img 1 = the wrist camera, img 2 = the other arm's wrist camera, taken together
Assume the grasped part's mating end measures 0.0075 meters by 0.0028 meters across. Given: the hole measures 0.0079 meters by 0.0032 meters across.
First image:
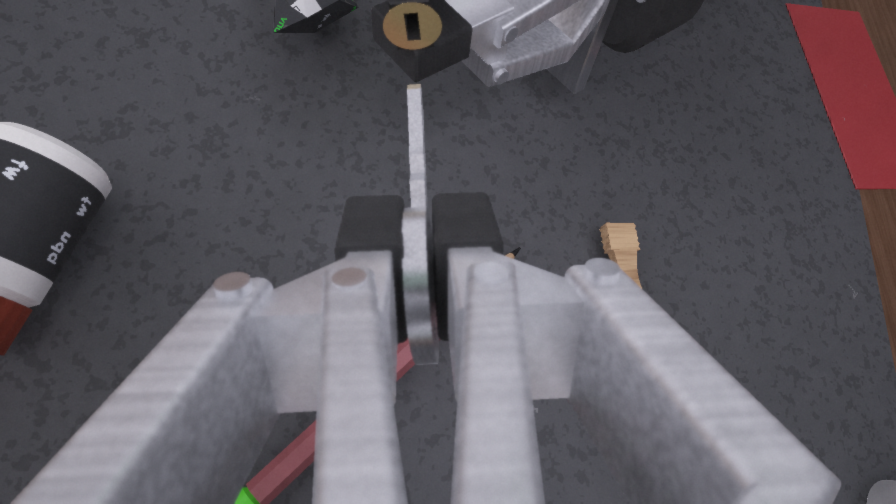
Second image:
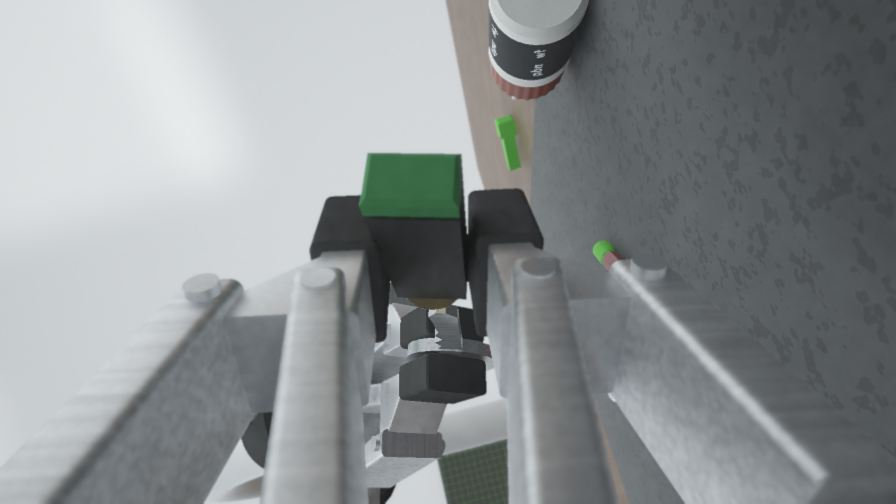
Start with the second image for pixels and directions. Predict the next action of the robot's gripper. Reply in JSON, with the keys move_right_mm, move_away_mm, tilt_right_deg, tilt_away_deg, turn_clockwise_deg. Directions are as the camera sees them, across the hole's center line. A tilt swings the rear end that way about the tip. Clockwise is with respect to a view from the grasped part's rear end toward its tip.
{"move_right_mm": -0.1, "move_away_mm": 0.0, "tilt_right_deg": 0, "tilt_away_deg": 0, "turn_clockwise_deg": 0}
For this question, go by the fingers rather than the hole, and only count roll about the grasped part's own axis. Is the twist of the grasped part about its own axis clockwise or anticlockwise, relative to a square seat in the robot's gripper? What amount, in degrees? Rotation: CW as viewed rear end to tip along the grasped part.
5° anticlockwise
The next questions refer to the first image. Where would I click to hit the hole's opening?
[412, 27]
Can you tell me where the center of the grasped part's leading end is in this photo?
[414, 88]
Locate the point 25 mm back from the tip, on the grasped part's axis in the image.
[418, 187]
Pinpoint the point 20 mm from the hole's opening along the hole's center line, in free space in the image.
[415, 95]
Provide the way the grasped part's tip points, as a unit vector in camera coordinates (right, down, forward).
[-0.06, -0.91, 0.41]
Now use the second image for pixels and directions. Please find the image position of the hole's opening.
[433, 278]
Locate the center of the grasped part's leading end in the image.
[440, 307]
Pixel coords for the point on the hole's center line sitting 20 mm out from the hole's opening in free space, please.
[441, 310]
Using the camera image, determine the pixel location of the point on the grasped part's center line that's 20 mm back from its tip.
[446, 332]
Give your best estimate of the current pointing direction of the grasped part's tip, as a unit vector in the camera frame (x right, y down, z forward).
[-0.06, -0.43, -0.90]
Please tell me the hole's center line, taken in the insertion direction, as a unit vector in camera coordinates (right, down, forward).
[-0.06, -0.43, -0.90]
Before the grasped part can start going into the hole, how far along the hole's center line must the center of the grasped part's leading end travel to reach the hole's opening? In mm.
17.8 mm
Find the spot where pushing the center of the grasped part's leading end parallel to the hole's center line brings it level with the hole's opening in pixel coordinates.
[434, 278]
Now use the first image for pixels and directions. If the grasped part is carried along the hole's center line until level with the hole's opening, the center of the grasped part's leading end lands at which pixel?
[412, 27]
